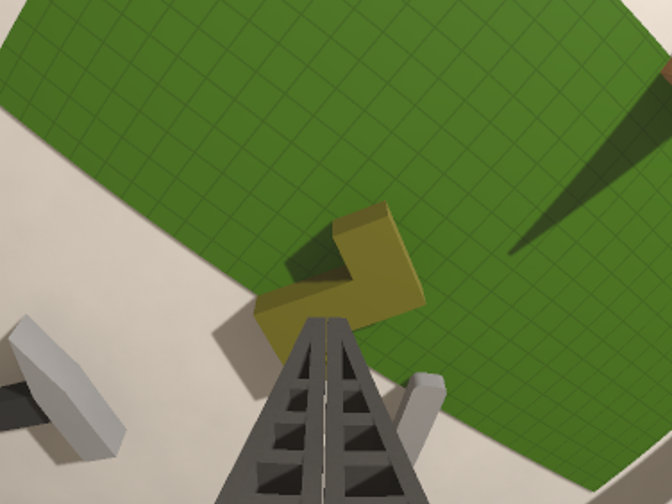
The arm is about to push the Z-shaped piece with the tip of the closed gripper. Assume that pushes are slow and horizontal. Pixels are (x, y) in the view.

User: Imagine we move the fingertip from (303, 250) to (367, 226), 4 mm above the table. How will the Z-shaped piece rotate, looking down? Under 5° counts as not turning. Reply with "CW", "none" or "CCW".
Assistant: CW
